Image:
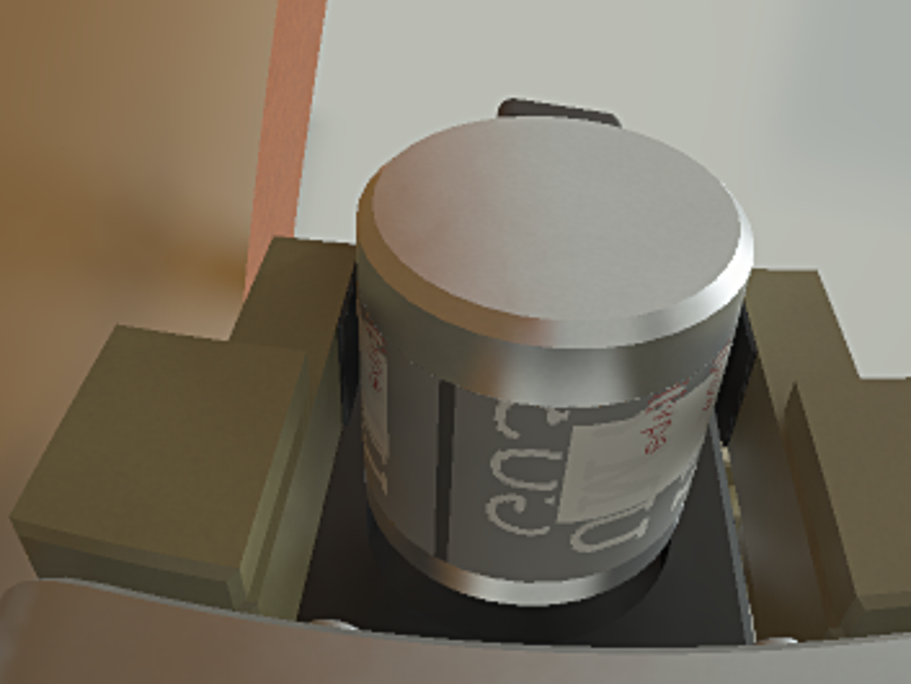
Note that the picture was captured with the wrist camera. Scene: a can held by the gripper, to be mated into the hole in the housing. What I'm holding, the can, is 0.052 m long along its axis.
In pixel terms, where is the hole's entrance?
(520, 515)
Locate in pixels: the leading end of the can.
(524, 482)
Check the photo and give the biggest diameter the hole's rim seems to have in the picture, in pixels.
305 px
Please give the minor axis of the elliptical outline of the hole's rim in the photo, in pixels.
233 px
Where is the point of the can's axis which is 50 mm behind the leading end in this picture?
(556, 217)
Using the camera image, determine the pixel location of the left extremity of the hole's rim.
(369, 494)
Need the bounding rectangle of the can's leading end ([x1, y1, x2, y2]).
[379, 384, 667, 600]
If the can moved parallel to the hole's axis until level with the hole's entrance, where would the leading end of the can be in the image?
(518, 525)
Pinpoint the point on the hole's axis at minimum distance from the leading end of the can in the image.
(525, 471)
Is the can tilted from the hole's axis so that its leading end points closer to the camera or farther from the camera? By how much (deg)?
0 deg
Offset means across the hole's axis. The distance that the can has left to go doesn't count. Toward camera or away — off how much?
2 mm toward the camera.
